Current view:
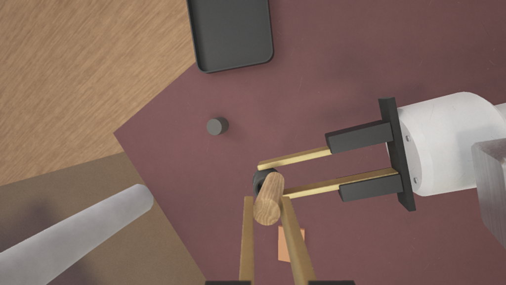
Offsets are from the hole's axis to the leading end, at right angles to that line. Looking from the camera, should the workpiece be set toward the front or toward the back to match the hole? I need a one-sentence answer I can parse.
It should be set toward the back.
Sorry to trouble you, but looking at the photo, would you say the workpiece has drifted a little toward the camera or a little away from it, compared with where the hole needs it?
toward
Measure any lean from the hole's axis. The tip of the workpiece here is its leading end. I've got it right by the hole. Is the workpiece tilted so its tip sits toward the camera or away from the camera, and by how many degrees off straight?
Tip away from the camera, 6°
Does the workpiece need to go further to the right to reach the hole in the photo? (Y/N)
N
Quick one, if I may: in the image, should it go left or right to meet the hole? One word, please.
left
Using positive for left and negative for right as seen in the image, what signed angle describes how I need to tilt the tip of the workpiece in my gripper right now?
7°
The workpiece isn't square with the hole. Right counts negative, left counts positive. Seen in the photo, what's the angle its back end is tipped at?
7°
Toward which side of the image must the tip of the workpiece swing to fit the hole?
Left
